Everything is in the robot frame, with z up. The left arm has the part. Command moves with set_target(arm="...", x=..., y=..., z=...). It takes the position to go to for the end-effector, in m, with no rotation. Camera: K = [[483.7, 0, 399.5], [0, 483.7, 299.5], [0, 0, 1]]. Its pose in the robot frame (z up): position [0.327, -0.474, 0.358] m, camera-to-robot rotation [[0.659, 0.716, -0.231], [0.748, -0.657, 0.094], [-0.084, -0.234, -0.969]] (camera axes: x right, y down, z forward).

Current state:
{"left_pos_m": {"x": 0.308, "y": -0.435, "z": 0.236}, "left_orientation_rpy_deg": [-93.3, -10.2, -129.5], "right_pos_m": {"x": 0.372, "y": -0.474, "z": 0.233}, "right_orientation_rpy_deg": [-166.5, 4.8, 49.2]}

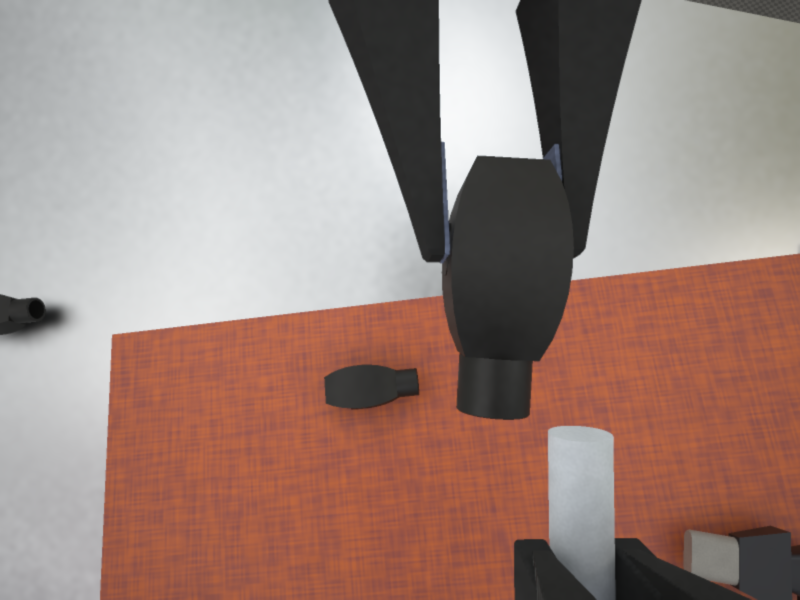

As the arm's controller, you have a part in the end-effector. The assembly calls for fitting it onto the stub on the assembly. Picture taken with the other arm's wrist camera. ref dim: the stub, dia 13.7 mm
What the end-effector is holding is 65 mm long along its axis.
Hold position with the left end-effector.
set_target(arm="left", x=0.308, y=-0.435, z=0.236)
